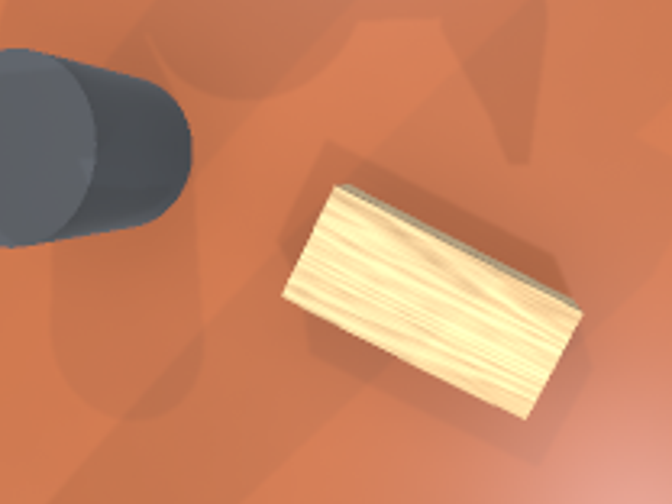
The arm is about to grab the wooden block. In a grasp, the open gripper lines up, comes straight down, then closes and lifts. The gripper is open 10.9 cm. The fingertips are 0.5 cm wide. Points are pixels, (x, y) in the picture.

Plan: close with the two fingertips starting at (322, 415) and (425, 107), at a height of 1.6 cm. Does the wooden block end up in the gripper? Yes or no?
Yes
